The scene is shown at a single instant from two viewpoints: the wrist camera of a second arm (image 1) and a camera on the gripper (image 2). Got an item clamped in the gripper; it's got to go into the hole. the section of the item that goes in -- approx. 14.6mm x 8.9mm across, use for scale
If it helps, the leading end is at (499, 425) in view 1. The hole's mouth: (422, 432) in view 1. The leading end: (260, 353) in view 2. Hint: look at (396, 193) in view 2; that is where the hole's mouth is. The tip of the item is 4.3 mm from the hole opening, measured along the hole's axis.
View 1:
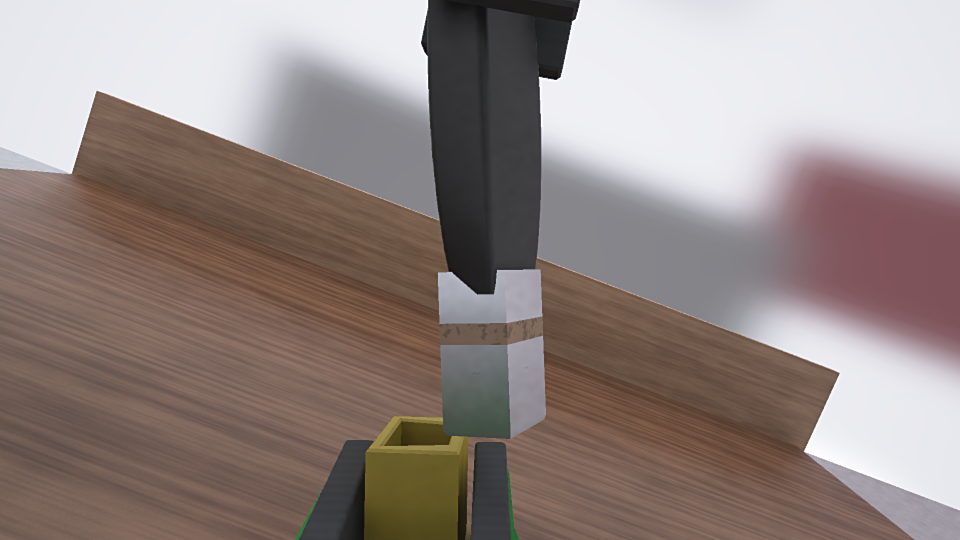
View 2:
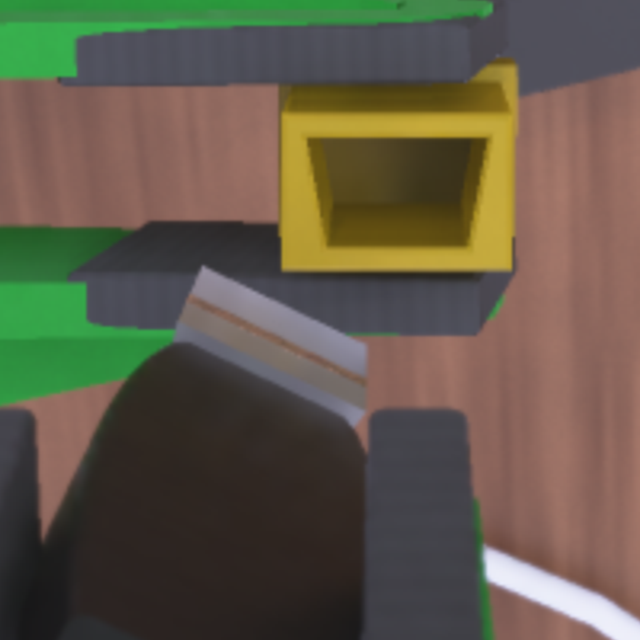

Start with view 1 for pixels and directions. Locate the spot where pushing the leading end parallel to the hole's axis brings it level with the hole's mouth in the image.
(499, 457)
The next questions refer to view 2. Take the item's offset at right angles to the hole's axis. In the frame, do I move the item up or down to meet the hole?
up
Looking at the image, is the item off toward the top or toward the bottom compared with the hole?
It's off toward the bottom of the image.
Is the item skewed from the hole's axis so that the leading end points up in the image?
no
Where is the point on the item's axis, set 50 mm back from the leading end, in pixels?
(211, 565)
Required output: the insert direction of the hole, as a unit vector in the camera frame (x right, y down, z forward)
[0.01, -0.04, 1.00]
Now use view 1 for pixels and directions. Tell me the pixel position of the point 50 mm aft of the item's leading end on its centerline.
(486, 60)
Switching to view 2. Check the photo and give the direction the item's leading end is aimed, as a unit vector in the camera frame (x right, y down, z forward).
[-0.01, 0.02, 1.00]
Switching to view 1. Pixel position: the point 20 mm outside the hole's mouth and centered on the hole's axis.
(424, 303)
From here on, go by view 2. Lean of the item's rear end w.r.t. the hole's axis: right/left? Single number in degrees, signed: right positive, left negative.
+1
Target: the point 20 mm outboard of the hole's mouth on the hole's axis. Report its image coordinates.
(397, 250)
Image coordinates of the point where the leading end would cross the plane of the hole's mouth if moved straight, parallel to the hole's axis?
(264, 338)
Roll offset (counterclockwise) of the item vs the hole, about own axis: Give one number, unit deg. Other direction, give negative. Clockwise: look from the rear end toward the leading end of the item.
-26
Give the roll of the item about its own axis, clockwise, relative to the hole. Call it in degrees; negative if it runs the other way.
+26
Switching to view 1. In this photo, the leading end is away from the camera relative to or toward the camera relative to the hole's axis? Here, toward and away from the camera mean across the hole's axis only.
toward
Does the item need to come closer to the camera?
No.
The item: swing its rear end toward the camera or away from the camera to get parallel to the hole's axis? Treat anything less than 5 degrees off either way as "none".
none
